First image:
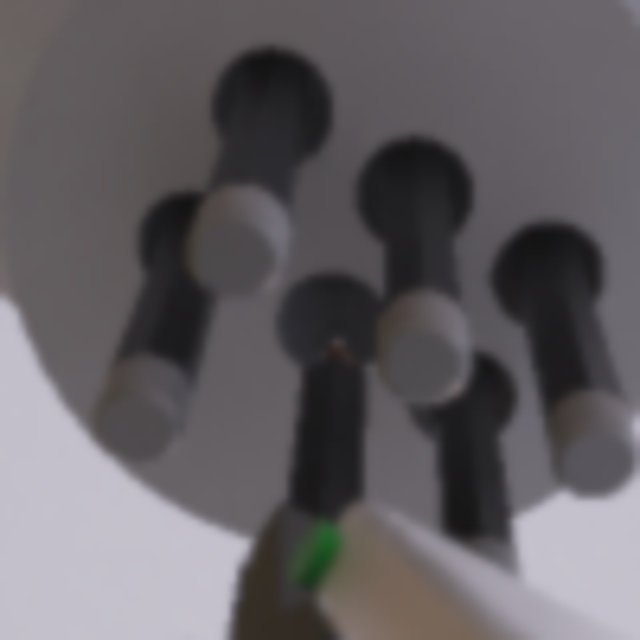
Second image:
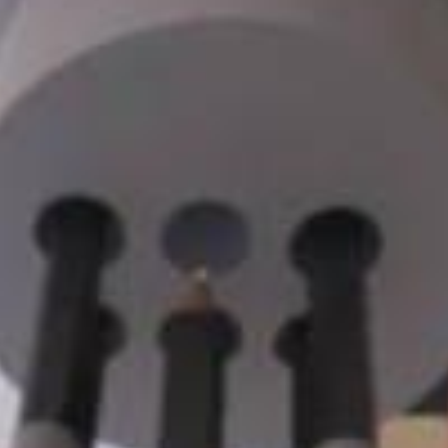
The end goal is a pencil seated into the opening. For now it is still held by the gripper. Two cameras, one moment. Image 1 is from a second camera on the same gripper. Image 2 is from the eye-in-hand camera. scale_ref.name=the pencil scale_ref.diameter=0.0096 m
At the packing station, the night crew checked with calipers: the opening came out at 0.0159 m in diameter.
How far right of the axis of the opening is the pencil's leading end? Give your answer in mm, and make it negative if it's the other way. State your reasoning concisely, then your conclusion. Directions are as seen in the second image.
Leading end at [200, 271], opening at [206, 241]
Gap along the axis ≈ 7.1 mm
Pushed straight in, it lands at [202, 243]
Its miss has a component of 4.2 px left
Scale that way ≈ 5.93 px/mm
Offset = 4.2 / 5.93 = 0.7 mm
=> -0.7
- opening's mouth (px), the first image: [332, 325]
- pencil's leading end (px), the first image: [337, 345]
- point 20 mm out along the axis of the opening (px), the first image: [327, 385]
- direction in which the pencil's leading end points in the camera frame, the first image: [0.00, -0.53, 0.85]
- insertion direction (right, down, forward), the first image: [0.00, -0.52, 0.85]
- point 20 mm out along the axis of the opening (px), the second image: [202, 321]
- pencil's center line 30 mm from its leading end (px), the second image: [193, 402]
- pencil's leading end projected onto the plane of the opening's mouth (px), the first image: [338, 325]
